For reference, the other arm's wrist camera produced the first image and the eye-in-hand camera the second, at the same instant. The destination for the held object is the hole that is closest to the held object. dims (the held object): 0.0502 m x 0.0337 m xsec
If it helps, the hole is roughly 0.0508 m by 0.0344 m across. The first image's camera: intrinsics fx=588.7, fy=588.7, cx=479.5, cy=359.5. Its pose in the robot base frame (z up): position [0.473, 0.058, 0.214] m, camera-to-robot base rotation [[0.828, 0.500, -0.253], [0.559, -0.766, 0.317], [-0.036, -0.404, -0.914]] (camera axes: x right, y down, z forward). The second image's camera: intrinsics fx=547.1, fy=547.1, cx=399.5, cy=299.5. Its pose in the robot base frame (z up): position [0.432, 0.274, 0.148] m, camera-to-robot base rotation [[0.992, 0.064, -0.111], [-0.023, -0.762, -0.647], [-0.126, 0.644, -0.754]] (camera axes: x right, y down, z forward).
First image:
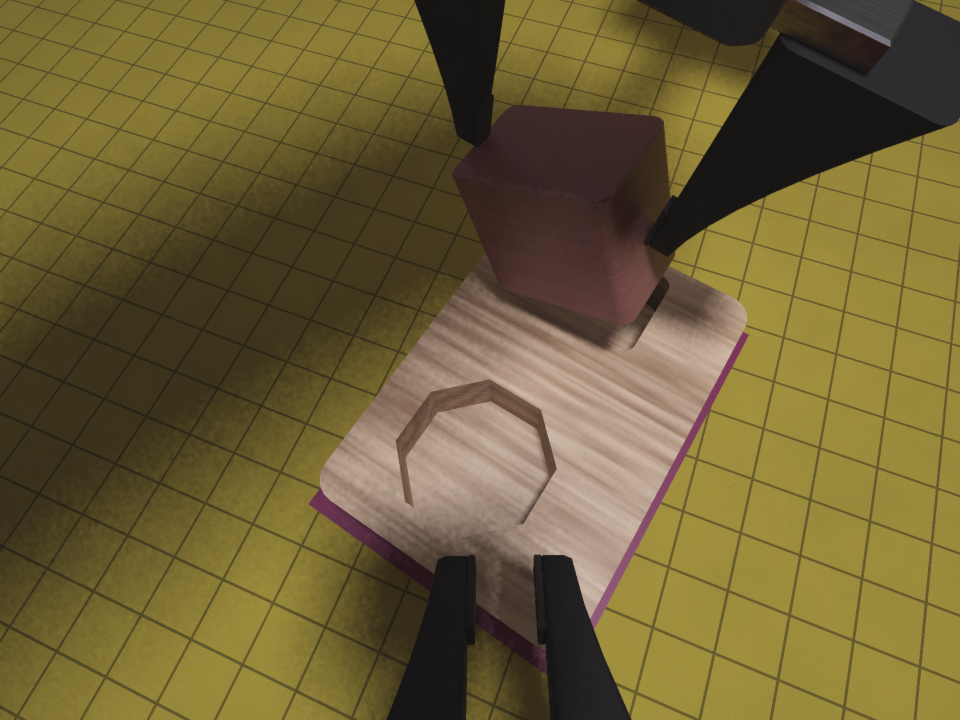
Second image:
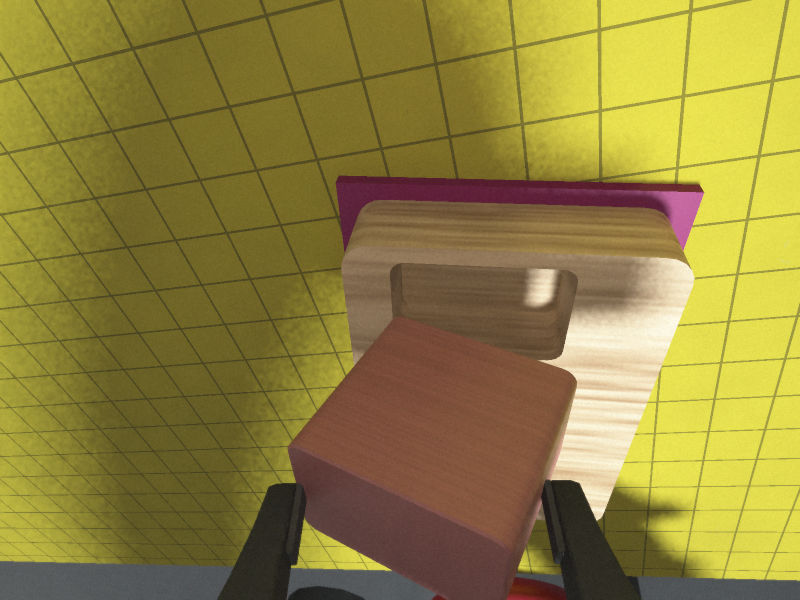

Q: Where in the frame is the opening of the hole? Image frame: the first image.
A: [588, 284]
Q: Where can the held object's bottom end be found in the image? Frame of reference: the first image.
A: [584, 269]
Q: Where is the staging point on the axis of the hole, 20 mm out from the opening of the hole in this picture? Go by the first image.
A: [596, 253]
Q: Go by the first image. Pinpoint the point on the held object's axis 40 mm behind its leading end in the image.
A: [557, 169]
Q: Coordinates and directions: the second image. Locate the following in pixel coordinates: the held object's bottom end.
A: [475, 386]
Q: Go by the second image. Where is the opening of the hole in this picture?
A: [479, 314]
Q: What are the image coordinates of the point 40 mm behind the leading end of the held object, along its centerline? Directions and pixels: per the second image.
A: [406, 507]
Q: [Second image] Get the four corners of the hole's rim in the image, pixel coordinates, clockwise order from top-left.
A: [389, 262], [580, 270], [560, 361], [394, 350]
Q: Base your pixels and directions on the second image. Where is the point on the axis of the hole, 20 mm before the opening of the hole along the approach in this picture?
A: [478, 365]
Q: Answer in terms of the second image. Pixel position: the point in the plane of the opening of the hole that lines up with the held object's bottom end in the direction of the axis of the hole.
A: [477, 333]
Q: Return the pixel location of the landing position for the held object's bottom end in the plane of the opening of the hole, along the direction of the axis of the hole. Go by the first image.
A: [576, 300]
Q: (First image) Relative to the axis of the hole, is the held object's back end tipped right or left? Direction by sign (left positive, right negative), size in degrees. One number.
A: +19
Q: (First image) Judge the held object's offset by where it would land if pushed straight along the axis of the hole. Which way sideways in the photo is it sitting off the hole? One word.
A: left
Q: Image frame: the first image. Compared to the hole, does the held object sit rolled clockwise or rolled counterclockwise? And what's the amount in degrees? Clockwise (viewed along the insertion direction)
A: 0°
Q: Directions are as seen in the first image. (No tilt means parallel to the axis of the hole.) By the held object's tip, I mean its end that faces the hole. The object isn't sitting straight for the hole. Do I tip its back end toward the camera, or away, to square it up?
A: Toward
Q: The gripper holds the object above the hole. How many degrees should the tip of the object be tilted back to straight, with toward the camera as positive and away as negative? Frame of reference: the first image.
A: -8°
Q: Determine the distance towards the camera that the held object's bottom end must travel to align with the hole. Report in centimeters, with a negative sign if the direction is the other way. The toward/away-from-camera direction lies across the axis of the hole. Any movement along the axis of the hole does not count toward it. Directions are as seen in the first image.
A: -0.74
